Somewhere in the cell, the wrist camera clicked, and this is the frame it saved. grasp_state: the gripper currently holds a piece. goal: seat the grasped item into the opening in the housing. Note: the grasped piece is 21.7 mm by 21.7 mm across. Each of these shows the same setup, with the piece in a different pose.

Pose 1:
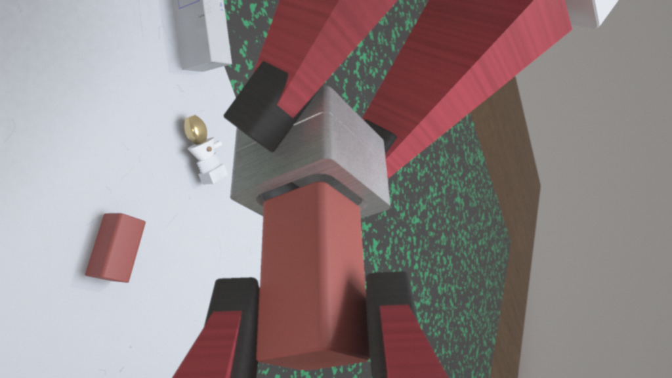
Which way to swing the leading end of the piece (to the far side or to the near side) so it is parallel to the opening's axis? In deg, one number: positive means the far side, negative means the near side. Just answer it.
0

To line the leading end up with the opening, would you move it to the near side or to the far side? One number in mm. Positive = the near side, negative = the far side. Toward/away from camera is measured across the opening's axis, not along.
0.2
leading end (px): (312, 204)
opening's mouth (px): (312, 202)
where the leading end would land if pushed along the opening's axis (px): (312, 202)
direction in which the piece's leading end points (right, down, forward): [-0.04, -0.87, 0.50]

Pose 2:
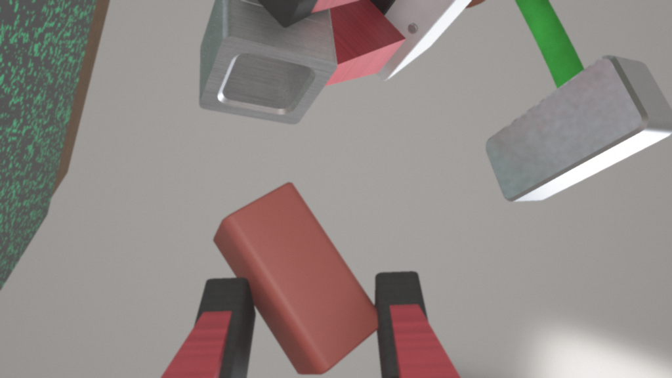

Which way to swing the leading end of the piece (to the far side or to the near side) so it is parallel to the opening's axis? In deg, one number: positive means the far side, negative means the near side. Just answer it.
13

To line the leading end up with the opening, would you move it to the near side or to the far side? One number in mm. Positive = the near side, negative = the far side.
-1.9
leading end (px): (250, 210)
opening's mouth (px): (266, 86)
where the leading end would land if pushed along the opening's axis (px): (246, 83)
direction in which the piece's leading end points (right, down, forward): [-0.56, -0.82, 0.10]

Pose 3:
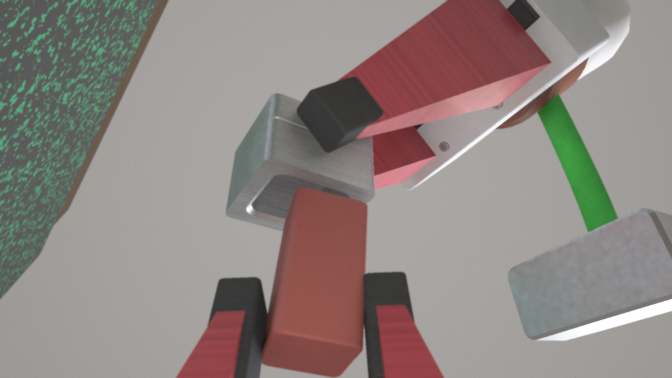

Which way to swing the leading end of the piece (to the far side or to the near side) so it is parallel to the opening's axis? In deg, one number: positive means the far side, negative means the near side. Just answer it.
-8

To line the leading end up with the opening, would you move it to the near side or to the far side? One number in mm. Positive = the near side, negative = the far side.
0.9
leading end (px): (324, 215)
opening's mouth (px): (297, 205)
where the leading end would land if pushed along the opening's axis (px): (324, 207)
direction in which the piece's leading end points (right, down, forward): [0.07, -0.74, 0.66]

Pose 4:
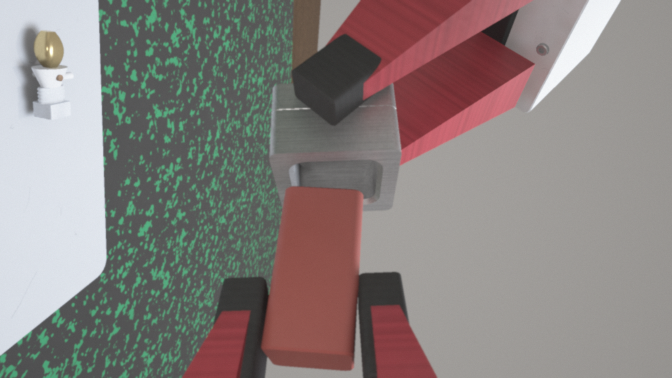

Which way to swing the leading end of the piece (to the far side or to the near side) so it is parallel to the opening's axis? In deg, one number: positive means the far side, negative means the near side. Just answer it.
-1

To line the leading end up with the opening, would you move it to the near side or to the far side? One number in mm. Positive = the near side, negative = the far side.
3.3
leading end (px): (325, 205)
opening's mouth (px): (336, 185)
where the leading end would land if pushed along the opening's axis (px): (325, 191)
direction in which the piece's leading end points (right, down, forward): [0.08, -0.86, 0.51]

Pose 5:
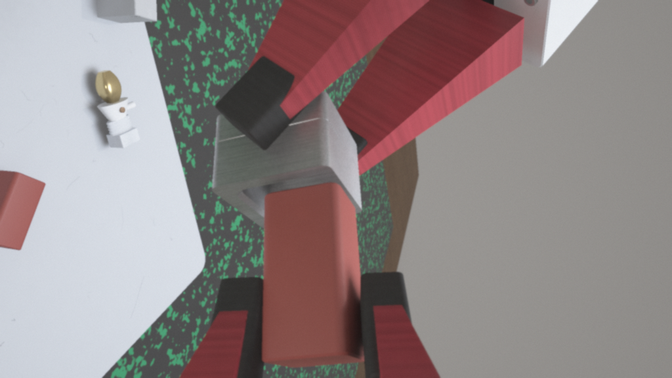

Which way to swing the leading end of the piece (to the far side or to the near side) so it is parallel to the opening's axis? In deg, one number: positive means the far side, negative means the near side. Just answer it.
0

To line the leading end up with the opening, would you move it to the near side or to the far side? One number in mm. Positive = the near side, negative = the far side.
-4.4
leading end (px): (311, 201)
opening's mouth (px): (292, 201)
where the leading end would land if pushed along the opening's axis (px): (311, 194)
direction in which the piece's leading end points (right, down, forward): [-0.05, -0.90, 0.43]

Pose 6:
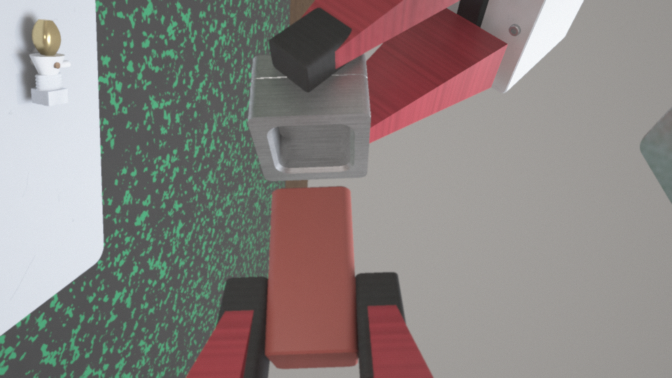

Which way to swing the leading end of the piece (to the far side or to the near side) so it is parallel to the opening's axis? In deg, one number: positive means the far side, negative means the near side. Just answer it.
0

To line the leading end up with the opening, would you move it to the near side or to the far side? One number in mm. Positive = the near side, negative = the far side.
0.0
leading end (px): (313, 204)
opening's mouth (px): (312, 150)
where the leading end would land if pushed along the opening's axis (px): (312, 150)
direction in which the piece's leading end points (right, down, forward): [-0.03, -0.87, 0.49]

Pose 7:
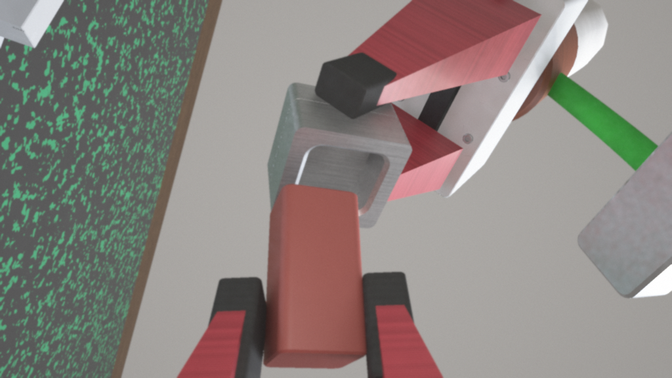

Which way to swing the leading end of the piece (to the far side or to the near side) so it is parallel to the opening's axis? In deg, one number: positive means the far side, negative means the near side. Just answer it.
17

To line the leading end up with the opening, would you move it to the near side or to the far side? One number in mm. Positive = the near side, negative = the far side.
1.3
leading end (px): (312, 204)
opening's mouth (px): (339, 183)
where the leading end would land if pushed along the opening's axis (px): (310, 192)
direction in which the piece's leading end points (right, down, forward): [-0.03, -0.87, 0.49]
